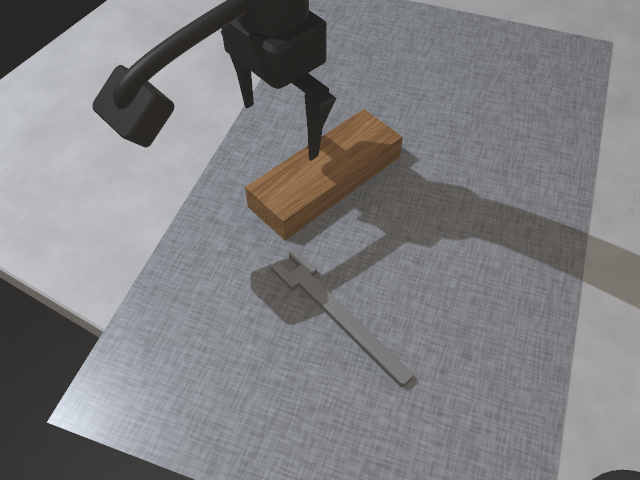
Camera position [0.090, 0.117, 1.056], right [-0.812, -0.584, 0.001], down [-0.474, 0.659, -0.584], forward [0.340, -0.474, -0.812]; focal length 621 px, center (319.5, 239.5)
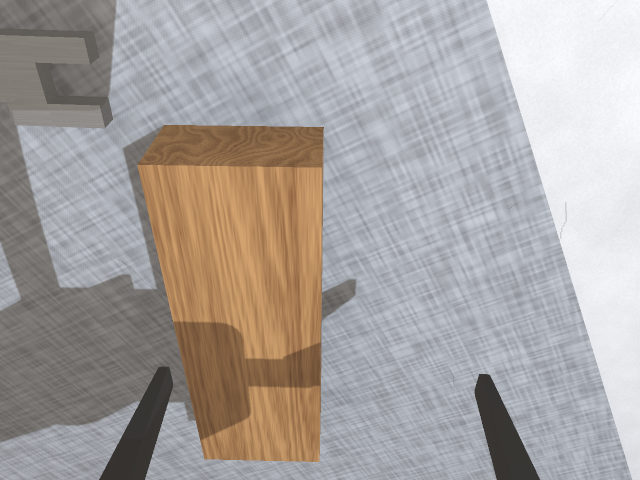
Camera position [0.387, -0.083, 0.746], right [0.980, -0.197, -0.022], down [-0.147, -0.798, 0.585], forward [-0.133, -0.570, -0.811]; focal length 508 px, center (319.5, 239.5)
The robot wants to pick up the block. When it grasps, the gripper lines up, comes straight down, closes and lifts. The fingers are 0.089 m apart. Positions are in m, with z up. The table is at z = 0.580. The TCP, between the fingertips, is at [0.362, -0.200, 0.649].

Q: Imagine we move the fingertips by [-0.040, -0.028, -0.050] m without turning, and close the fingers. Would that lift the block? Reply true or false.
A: true
